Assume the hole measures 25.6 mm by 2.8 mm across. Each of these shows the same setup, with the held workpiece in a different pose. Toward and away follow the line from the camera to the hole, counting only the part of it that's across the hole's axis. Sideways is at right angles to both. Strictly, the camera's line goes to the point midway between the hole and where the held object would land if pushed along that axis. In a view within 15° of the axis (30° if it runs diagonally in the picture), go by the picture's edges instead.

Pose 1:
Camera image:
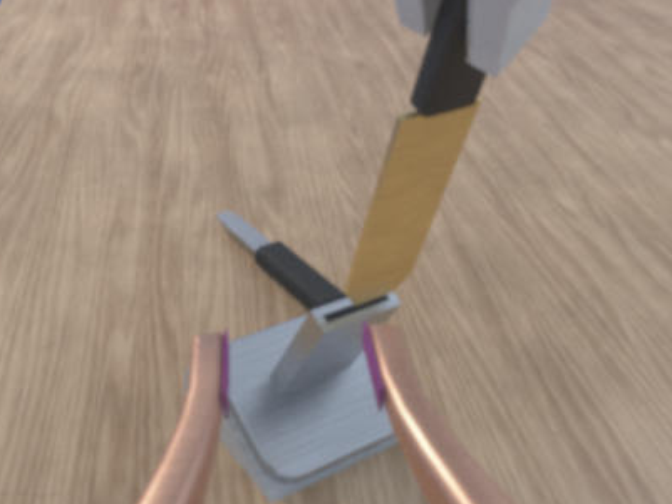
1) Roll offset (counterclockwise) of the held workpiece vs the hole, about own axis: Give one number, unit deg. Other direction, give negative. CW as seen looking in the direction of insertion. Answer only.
-2
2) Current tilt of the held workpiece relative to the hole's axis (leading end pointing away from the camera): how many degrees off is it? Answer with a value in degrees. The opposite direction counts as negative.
-1
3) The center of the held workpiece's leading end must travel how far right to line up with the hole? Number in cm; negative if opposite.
-0.22
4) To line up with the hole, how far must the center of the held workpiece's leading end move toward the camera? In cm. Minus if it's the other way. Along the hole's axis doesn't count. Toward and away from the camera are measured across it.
+0.53

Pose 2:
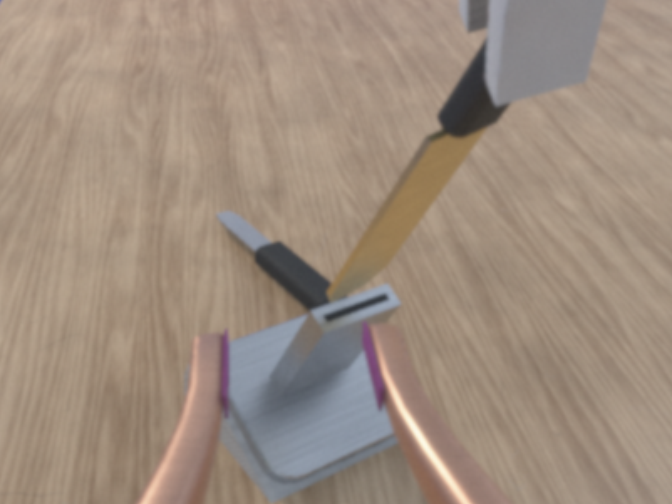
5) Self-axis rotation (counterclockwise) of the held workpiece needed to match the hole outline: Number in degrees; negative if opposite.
-9
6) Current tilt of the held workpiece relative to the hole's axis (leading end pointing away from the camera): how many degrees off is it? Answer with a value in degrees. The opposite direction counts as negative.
0
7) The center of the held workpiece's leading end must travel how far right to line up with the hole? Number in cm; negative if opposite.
+0.50

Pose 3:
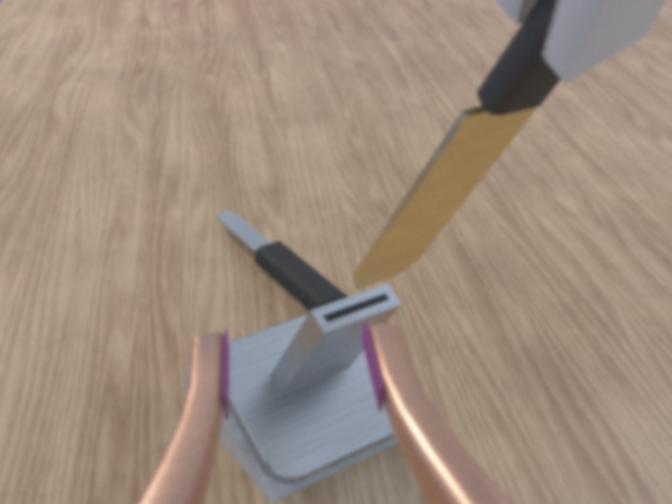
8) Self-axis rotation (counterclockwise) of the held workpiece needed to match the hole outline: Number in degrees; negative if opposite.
0
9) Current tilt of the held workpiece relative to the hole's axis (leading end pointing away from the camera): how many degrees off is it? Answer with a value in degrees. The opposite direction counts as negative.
0
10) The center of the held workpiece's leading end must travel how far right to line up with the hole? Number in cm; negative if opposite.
0.00
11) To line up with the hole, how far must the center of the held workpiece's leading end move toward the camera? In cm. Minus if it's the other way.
0.00

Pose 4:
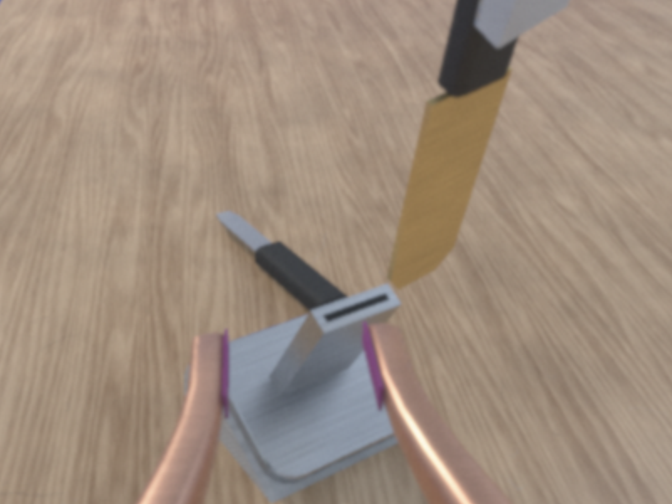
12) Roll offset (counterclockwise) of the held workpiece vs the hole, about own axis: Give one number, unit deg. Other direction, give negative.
+3
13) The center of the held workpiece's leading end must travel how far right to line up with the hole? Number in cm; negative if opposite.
-0.93
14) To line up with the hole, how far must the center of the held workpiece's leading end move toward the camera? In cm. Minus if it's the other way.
+1.30

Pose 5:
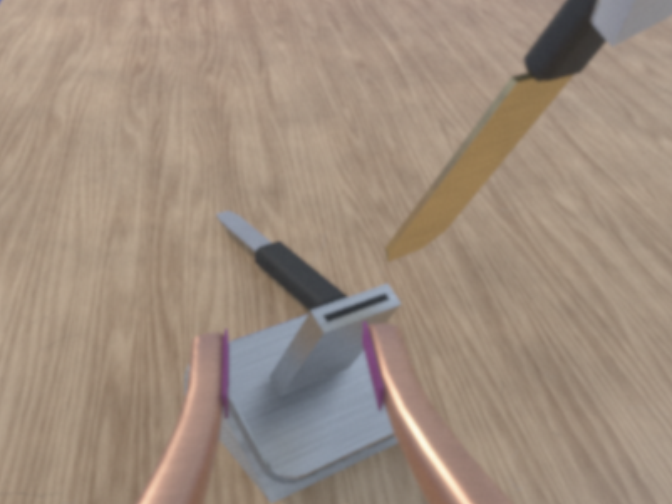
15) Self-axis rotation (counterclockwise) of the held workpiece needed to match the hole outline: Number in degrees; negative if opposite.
-3
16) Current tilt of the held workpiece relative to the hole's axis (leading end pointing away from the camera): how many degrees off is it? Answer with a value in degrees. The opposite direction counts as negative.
-2
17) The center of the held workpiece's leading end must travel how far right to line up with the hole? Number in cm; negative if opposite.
-0.20
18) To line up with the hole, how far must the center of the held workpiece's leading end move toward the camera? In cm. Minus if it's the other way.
+1.44
